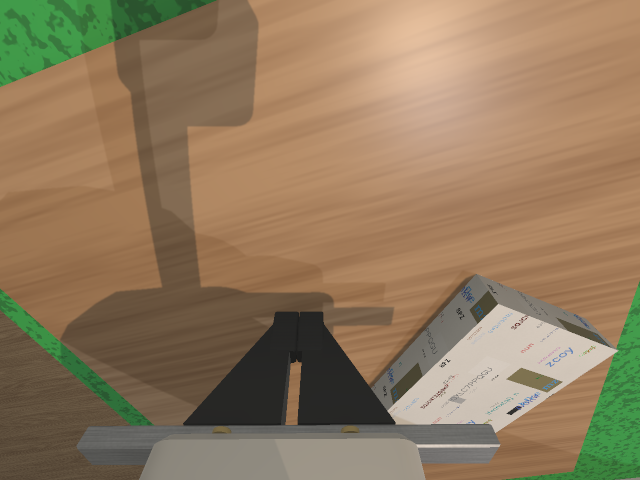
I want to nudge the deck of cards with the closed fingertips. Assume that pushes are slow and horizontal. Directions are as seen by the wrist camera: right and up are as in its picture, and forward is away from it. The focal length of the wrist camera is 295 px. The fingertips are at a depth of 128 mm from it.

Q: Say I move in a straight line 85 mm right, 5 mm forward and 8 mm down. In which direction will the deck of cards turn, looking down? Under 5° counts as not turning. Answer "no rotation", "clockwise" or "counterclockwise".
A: clockwise

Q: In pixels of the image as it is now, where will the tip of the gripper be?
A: [488, 331]

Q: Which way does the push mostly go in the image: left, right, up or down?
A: right

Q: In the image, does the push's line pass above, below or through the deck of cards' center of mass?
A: Above it
